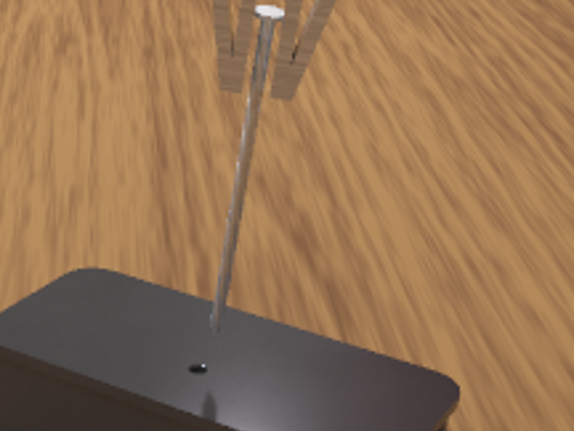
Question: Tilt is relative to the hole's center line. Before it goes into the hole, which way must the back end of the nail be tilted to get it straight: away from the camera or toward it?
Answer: The back end must be tilted 4° away from the camera.

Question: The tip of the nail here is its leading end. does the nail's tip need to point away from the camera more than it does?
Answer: no

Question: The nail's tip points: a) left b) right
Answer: a

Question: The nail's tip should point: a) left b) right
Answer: b

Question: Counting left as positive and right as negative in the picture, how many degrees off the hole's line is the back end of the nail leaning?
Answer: -5°

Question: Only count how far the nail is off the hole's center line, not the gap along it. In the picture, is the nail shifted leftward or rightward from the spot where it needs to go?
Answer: It's shifted rightward.

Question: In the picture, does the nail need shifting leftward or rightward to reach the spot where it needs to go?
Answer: It needs shifting leftward.

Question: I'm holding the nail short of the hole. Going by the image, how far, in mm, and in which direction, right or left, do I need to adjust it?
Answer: 3.4 mm, left
